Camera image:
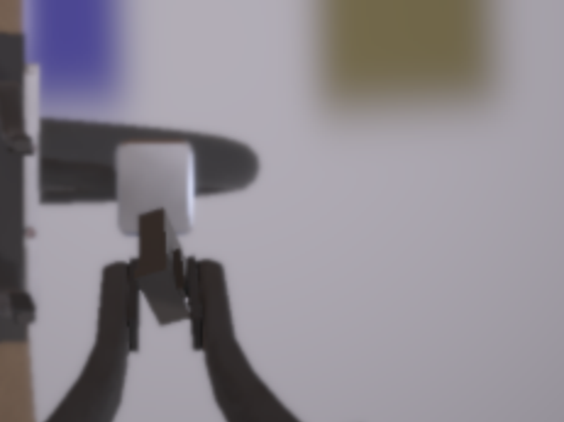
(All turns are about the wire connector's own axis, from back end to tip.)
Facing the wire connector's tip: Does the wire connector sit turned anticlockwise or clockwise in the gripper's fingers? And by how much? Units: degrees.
Clockwise, 19°
